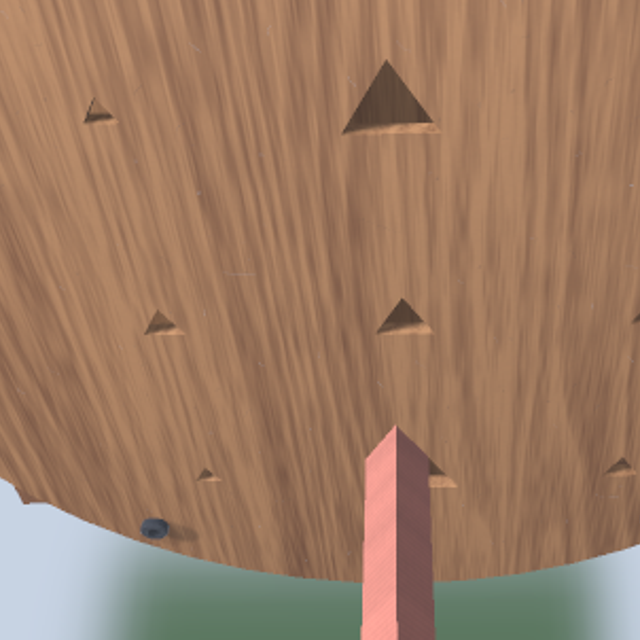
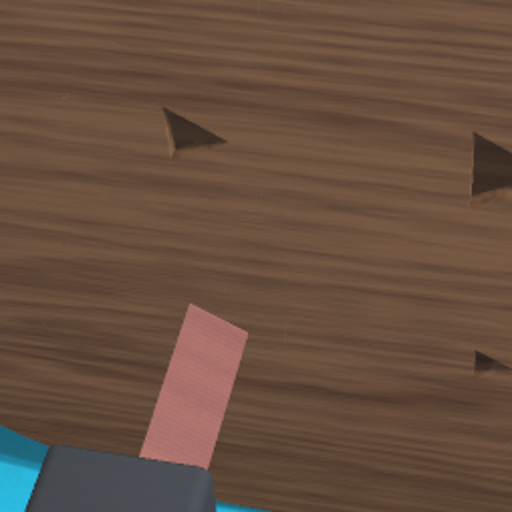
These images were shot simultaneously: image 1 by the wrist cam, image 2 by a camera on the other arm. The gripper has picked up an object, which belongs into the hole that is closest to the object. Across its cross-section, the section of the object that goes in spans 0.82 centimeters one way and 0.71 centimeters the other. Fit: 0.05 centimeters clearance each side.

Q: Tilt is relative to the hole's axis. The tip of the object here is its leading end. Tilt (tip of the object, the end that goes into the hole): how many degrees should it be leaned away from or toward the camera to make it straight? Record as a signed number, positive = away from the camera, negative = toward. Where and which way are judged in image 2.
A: 3°
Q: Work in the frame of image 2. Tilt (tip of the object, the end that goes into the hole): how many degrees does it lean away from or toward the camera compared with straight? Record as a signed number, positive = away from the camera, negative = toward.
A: -3°
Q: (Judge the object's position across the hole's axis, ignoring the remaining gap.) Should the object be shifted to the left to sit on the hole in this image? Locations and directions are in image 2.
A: Yes
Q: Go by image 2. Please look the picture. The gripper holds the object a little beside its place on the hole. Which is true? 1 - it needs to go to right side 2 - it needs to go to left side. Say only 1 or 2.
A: 2
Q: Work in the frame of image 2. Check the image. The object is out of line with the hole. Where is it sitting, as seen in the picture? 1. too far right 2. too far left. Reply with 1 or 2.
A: 1
